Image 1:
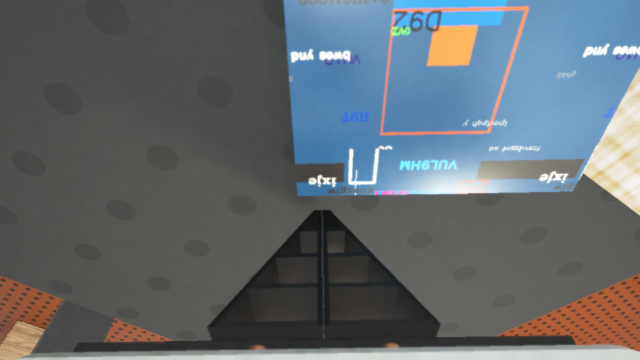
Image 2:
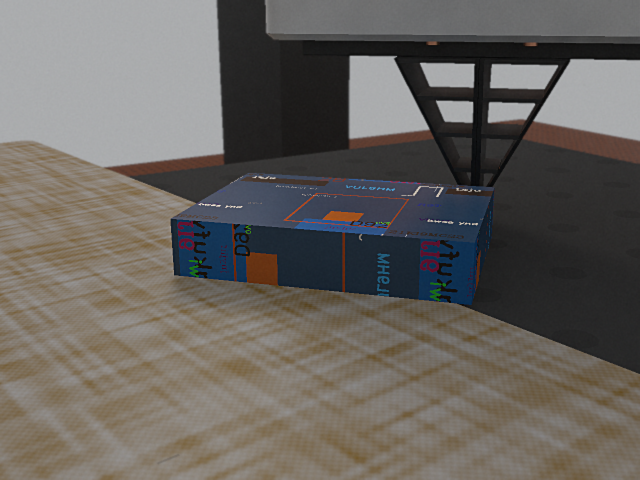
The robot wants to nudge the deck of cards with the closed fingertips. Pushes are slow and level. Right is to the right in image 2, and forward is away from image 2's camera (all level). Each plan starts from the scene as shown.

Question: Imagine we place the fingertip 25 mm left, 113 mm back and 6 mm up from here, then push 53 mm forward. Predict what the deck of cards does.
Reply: It slides, and turns counterclockwise by about 25° (seen from above).

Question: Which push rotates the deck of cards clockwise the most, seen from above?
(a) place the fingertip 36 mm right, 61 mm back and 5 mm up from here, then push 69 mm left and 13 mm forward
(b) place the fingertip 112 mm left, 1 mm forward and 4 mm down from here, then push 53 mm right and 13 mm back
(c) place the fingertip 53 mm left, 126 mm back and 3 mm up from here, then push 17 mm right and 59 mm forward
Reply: (b)

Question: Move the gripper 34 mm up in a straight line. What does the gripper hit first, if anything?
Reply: Nothing

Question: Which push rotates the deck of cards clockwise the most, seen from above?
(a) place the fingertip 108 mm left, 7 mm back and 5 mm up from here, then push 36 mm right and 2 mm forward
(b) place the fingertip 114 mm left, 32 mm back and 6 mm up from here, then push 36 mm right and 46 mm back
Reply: (a)

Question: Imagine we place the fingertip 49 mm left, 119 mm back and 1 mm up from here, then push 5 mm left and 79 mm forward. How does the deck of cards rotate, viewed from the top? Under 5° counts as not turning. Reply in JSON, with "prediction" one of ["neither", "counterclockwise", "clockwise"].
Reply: {"prediction": "neither"}

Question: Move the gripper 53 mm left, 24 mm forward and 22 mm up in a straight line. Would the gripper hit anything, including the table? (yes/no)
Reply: no
